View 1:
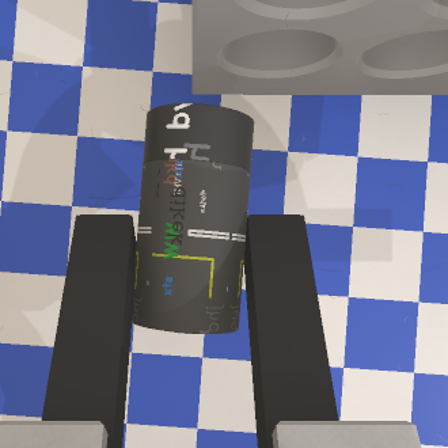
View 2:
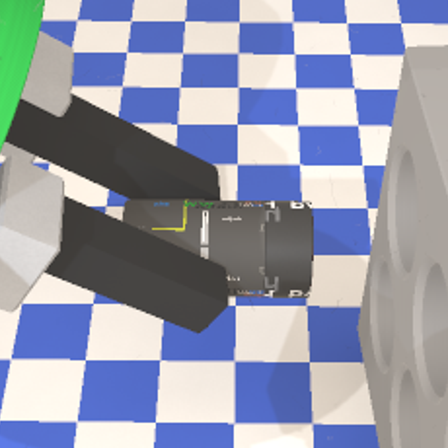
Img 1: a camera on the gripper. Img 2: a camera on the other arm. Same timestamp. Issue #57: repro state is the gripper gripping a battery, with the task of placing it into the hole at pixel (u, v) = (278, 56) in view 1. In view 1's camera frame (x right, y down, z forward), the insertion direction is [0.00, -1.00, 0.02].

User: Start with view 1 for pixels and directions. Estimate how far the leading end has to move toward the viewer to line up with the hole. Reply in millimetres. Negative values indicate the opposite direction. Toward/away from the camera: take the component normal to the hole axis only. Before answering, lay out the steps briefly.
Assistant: View 1: leading end at [200, 118], hole at [278, 56]
View 2: leading end at [310, 249], hole at [381, 314]
Let g be the gap along the axis, d the offset away from view 1's camera, and s the offset to the right in view 1
s ≈ -19.2 mm
In view 1 it looks 12.9 mm out along the axis: 0.93 g + 0.36 d + 0.03 s = 12.9
In view 2 it looks -18.4 mm across the axis (down is positive): 0.73 d + 0.69 s = -18.4
Solving: g = 17.2 mm, d = -7.1 mm
So: -7.1
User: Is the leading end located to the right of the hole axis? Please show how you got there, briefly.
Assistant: Leading end at [200, 118], hole at [278, 56]
Gap along the axis ≈ 17.1 mm
Pushed straight in, it lands at [200, 48]
Its miss has a component of 77.8 px to the left
Scale that way ≈ 4.06 px/mm
Offset = 77.8 / 4.06 = 19.2 mm
So: no
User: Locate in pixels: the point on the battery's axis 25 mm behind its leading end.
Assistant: [192, 221]
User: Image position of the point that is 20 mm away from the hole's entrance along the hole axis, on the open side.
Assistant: [278, 135]
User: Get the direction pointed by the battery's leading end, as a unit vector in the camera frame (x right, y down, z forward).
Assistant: [0.08, -1.00, 0.02]
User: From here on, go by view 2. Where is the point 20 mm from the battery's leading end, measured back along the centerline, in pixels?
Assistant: [236, 249]
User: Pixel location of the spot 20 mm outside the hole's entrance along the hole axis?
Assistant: [306, 317]
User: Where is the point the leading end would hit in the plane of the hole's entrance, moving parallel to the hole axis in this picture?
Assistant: [372, 247]
